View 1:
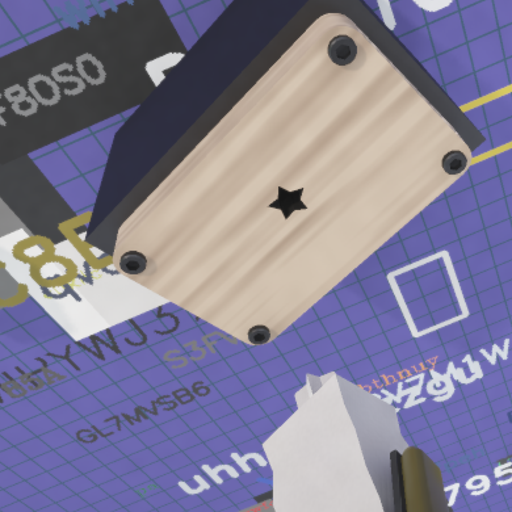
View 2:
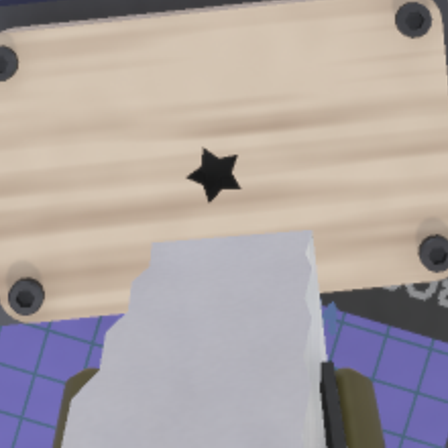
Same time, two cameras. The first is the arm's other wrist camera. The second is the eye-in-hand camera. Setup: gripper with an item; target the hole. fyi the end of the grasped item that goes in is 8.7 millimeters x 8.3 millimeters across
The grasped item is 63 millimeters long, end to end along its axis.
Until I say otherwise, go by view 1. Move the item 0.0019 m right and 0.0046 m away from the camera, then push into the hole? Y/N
No. That move goes the wrong way. Swing the item's back end 5° left and 4° away from the camera, pivoting on its tip. Shift the item 0.0019 m right and 0.0046 m toward the camera. Then guide it straight in.
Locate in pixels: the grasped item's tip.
(317, 386)
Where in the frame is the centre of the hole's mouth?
(288, 201)
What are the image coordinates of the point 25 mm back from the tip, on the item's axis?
(353, 501)
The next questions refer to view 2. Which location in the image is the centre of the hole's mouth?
(215, 174)
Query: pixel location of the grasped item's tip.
(245, 271)
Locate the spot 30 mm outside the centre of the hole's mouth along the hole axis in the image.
(214, 223)
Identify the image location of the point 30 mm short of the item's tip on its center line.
(221, 391)
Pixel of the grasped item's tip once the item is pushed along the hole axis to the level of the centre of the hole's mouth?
(236, 158)
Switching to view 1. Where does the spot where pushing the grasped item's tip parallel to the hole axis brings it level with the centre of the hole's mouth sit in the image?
(284, 217)
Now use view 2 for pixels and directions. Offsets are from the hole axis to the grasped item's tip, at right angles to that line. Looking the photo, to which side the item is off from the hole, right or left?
Right
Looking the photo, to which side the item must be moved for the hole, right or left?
Left
